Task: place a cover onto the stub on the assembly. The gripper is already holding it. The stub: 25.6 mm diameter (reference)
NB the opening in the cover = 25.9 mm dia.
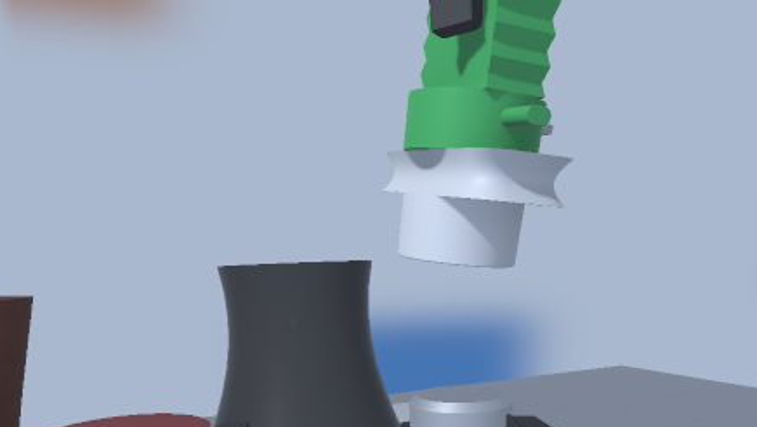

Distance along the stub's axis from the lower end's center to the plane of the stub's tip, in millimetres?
32 mm
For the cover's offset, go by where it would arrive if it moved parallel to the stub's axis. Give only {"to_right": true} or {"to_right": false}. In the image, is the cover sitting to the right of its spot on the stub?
{"to_right": false}
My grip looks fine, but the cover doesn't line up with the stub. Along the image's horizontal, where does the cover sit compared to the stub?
To the left of it.
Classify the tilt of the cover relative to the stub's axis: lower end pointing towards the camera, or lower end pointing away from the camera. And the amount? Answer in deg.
away, 5°
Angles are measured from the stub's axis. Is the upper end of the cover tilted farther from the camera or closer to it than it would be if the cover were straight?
closer
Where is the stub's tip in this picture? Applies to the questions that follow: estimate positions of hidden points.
(460, 393)
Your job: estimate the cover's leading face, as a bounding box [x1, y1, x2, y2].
[397, 252, 514, 268]
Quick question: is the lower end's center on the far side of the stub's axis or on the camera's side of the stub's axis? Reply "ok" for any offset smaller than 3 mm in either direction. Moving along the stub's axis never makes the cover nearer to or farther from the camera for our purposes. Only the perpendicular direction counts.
far side
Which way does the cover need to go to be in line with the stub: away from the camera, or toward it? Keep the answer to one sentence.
It needs to go toward the camera.
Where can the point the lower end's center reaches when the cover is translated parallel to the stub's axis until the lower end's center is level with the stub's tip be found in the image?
(456, 379)
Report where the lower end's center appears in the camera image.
(455, 259)
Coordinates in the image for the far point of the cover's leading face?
(456, 255)
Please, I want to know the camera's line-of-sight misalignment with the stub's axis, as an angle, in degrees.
79°
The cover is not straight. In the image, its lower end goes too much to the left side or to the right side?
left
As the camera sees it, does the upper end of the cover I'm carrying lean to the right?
Yes
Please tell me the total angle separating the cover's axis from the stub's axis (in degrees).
10°
